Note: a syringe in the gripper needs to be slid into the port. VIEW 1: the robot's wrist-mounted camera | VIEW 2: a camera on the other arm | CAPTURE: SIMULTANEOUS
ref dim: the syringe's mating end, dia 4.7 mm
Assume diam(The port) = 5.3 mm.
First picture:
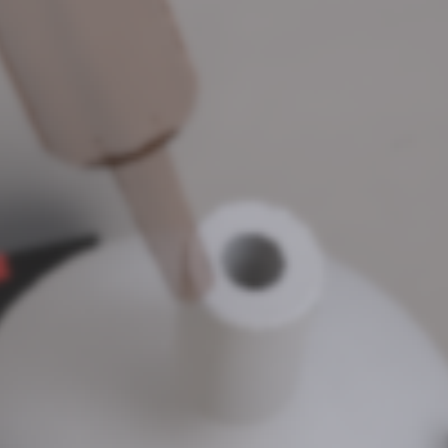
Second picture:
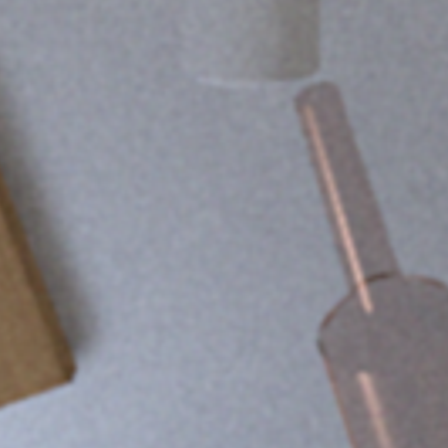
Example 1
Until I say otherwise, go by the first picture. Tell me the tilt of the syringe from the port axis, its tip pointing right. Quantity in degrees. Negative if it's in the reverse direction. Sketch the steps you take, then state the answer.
Tip at [191, 282]
20 mm back along its center line: [121, 117]
If it were straight, that would be at [208, 150]
The difference has a component of 92.3 px left
At about 14.02 px/mm, that's 92.3 / 14.02 = 6.6 mm
Its rear end leans asin(6.6 / 20) = 19° that way, so its tip points right
So: 19
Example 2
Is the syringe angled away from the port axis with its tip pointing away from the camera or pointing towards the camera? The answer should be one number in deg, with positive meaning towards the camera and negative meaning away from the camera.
7
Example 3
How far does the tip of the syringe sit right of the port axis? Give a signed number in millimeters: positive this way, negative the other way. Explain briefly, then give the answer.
Tip at [191, 282], port at [253, 261]
Gap along the axis ≈ 1.3 mm
Pushed straight in, it lands at [191, 290]
Its miss has a component of 57.0 px left
Scale that way ≈ 12.58 px/mm
Offset = 57.0 / 12.58 = 4.5 mm
So: -4.5
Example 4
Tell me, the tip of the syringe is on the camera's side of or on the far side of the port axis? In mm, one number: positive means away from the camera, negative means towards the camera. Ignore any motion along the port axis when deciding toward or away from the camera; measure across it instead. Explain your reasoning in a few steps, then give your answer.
The first picture: tip at [191, 282], port at [253, 261]
The second picture: tip at [315, 93], port at [251, 70]
Let g be the gap along the axis, d the offset away from the first picture's camera, and s the offset to the right in the first picture
s ≈ -4.5 mm
In the first picture it looks -2.6 mm out along the axis: 0.48 g + 0.88 d + 0.03 s = -2.6
In the second picture it looks 1.8 mm out along the axis: 0.97 g - 0.23 d + 0.05 s = 1.8
Solving: g = 1.3 mm, d = -3.5 mm
So: -3.5
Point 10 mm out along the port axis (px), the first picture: [264, 199]
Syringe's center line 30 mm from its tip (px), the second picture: [413, 405]
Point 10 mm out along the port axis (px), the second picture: [250, 192]
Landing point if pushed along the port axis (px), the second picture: [315, 77]
